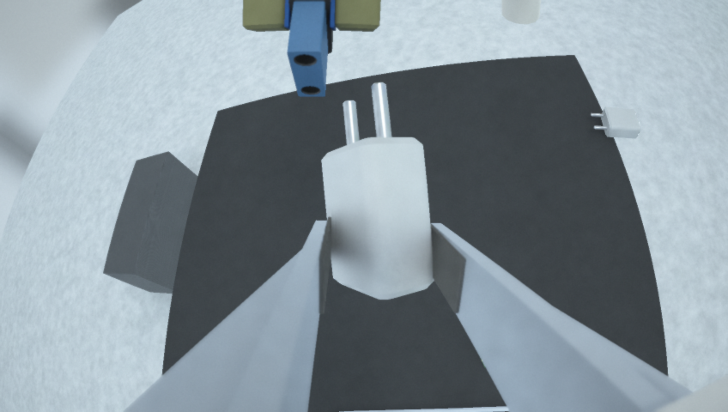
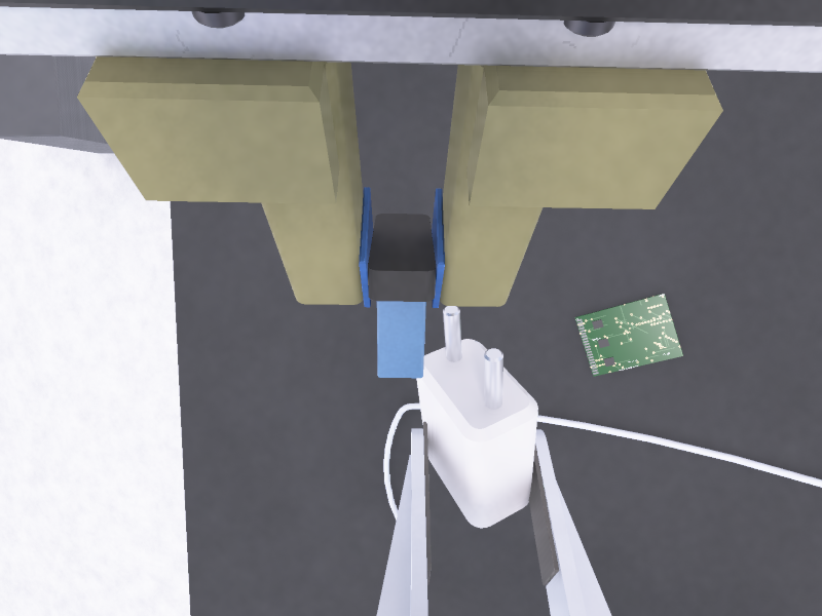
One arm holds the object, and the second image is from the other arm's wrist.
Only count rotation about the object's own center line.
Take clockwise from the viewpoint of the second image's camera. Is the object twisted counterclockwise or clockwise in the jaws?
counterclockwise
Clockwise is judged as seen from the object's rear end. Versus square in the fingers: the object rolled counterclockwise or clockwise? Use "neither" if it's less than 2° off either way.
clockwise
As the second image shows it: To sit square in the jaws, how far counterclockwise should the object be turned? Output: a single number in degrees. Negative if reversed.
-26
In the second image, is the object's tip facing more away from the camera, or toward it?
toward
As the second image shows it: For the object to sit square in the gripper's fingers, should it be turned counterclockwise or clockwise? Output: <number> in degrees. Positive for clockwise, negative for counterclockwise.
26
